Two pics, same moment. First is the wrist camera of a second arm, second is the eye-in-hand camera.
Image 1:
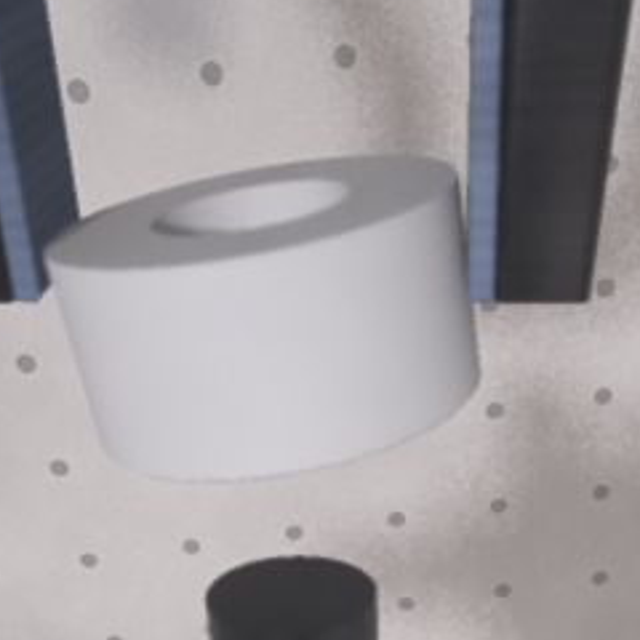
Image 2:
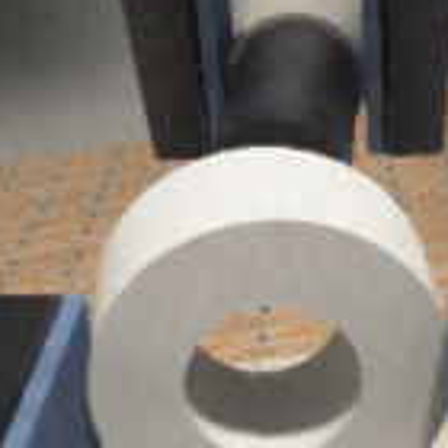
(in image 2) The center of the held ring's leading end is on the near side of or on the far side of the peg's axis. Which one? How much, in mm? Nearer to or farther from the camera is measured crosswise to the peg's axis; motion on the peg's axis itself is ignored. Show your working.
Image 2: leading end at (263, 301), peg at (276, 187)
Image 1: leading end at (291, 404), peg at (291, 593)
Let g be the gap along the axis, d the offset away from image 2's camera, and s the offset to the right in image 2
s ≈ 0.8 mm
In image 2 it looks 11.8 mm out along the axis: 0.42 g + 0.91 d = 11.8
In image 1 it looks 16.7 mm out along the axis: 0.89 g + 0.43 d + 0.16 s = 16.7
Solving: g = 15.9 mm, d = 5.6 mm
=> far side, 5.6 mm

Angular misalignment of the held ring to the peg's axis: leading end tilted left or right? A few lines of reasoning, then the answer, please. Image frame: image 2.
Leading end at (263, 301)
10 mm back along its center line: (269, 349)
If it were straight, that would be at (255, 350)
The difference has a component of 14.0 px right
At about 10.22 px/mm, that's 14.0 / 10.22 = 1.4 mm
Its rear end leans asin(1.4 / 10) = 8° that way, so its leading end points left
=> left
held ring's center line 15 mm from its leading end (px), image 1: (254, 227)
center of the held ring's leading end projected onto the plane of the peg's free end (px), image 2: (275, 233)
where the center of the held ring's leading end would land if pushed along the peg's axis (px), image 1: (301, 566)
